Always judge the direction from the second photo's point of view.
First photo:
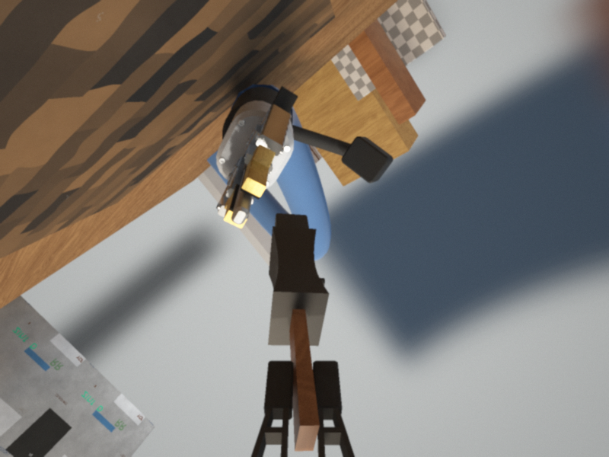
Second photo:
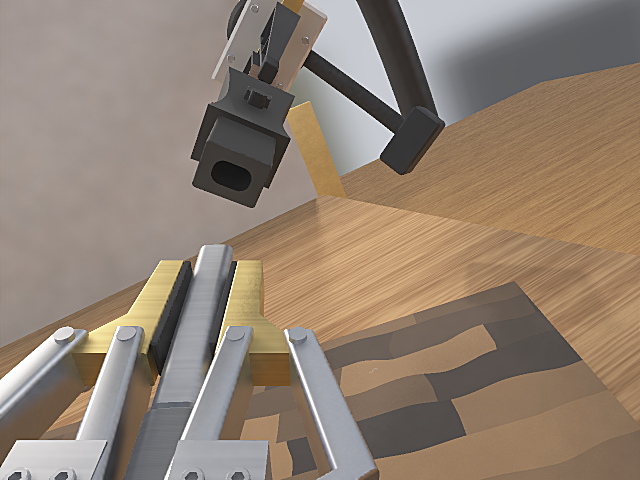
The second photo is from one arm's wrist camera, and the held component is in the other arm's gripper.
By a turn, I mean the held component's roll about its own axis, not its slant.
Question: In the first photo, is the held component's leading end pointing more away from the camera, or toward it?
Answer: away

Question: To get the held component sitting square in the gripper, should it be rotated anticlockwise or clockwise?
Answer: clockwise

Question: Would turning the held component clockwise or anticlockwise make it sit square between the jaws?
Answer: clockwise
